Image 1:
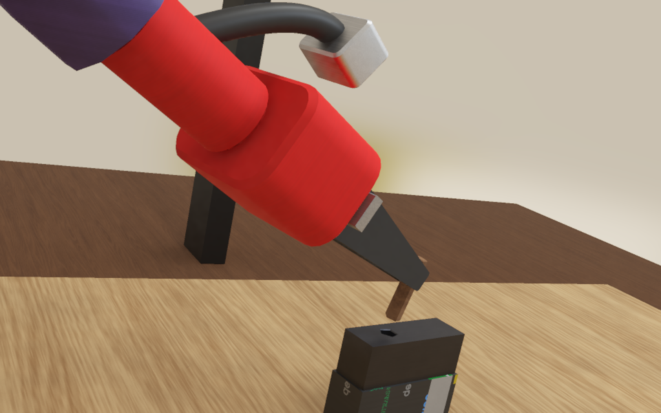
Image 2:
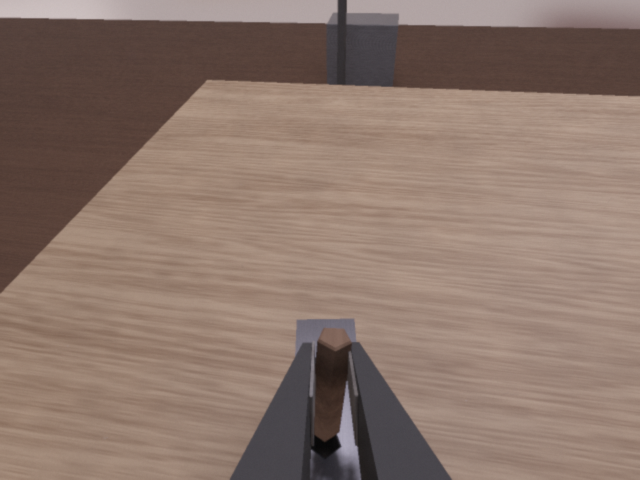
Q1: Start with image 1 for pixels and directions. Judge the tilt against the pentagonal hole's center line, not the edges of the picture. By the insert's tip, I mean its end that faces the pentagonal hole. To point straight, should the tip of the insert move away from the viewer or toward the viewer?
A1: away
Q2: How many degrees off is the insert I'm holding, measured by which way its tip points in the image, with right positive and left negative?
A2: -11.4°
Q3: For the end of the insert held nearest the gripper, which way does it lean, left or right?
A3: right
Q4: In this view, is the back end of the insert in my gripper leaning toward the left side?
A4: No
